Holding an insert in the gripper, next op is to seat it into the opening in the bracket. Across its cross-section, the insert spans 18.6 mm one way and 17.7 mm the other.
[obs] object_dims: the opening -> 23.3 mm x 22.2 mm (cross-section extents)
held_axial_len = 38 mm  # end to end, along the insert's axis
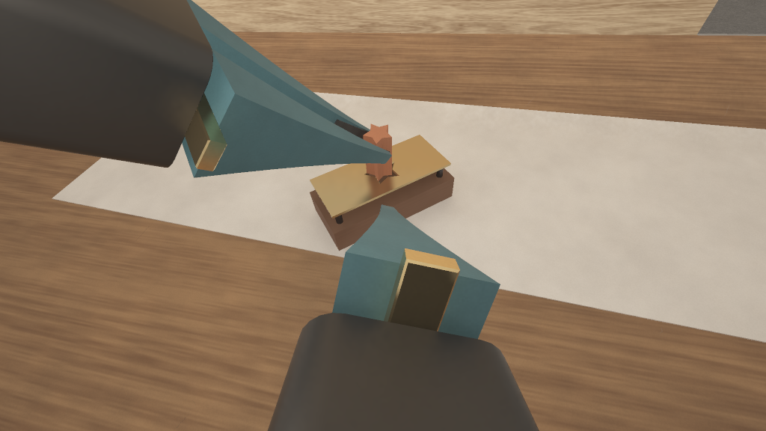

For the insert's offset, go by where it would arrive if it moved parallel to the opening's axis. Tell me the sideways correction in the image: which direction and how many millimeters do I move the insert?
Right, 1.9 mm
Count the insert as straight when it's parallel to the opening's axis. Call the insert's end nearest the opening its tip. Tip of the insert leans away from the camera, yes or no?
Yes
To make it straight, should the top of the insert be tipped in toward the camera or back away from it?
It should be tipped 8 degrees back away from the camera.
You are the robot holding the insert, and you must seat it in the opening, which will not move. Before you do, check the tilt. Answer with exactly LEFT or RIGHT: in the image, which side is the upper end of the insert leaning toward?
RIGHT
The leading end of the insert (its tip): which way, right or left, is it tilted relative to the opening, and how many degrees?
Left, 2°
